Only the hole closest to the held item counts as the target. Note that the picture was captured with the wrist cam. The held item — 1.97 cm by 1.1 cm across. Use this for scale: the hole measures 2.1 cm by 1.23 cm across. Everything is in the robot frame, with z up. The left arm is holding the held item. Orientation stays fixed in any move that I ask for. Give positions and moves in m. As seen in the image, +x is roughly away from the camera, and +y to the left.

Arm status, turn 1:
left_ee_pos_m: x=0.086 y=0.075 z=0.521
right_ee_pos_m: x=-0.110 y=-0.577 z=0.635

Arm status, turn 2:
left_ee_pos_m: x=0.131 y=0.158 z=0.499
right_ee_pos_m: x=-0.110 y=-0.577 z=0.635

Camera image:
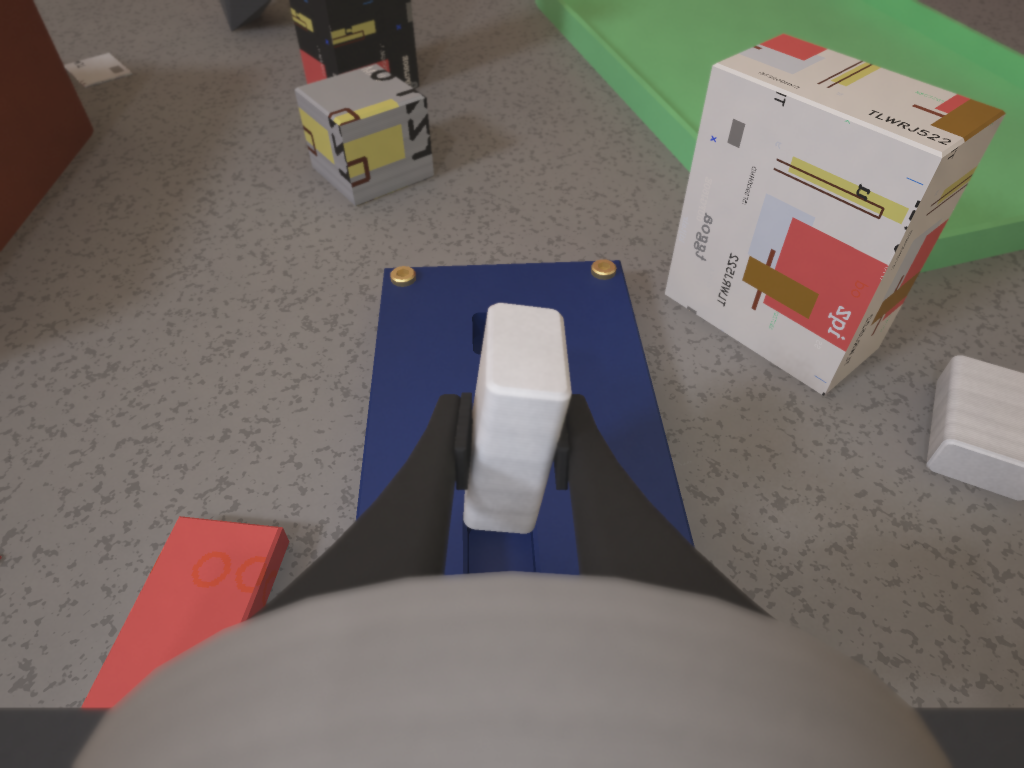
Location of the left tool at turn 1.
x=0.086 y=0.075 z=0.521
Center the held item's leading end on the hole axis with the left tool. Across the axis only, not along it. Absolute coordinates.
x=0.130 y=0.158 z=0.499
